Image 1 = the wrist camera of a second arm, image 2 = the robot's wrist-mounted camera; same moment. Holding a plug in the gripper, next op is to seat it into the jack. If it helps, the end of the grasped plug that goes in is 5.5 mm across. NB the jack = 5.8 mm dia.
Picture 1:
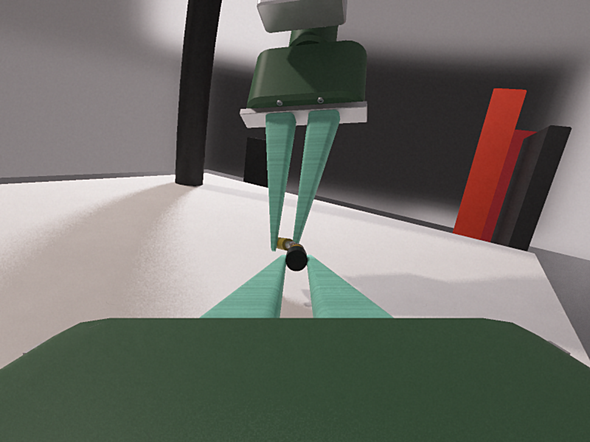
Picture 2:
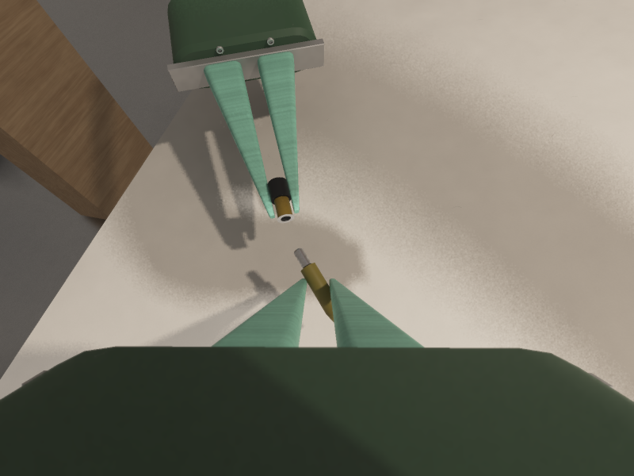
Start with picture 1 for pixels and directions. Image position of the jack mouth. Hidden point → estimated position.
[296, 251]
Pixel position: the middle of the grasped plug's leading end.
[293, 245]
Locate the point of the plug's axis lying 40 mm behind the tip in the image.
[278, 242]
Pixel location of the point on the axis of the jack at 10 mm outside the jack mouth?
[296, 248]
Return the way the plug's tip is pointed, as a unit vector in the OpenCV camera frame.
[0.29, 0.00, -0.96]
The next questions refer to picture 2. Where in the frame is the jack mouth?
[285, 218]
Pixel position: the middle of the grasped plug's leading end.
[297, 249]
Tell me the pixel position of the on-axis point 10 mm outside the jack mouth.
[289, 234]
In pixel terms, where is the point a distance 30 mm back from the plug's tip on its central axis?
[326, 298]
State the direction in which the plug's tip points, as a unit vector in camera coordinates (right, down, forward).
[-0.51, -0.83, 0.22]
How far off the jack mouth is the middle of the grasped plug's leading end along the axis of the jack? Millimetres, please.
19.6 mm
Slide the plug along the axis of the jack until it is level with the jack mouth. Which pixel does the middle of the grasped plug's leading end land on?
[289, 218]
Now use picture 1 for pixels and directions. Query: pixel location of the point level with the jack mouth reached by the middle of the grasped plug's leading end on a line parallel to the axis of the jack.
[292, 251]
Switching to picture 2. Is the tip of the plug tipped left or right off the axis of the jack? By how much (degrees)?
Left, 17°
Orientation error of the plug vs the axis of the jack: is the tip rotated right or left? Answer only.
Left
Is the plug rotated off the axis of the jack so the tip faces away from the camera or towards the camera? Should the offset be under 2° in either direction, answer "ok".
Towards
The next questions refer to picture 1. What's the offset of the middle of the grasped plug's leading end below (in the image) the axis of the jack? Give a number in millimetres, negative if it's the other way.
+0.2
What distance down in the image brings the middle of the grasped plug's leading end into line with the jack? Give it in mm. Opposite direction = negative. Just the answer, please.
-0.2
